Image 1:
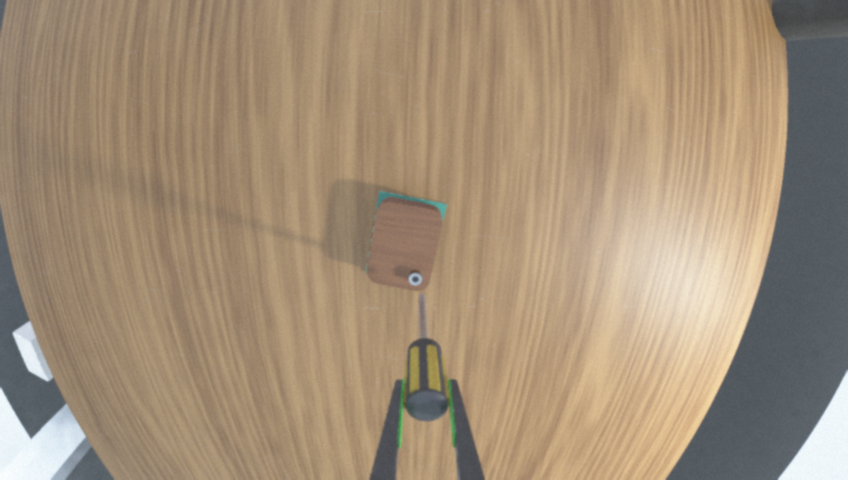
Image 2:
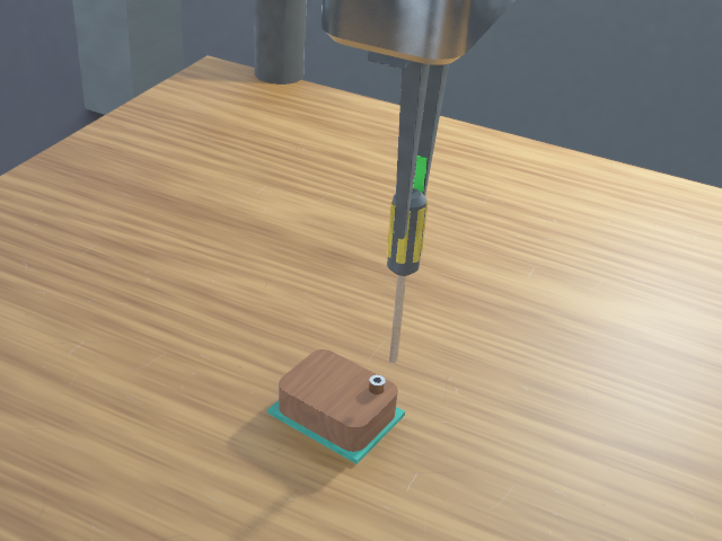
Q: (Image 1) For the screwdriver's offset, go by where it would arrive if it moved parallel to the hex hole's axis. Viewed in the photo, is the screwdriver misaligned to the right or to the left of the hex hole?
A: Right
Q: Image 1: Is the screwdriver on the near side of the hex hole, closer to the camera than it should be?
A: No
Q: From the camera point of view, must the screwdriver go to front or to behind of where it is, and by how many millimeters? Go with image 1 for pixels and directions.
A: To front, 6.6 mm
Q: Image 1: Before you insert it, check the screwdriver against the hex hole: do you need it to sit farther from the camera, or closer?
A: Closer
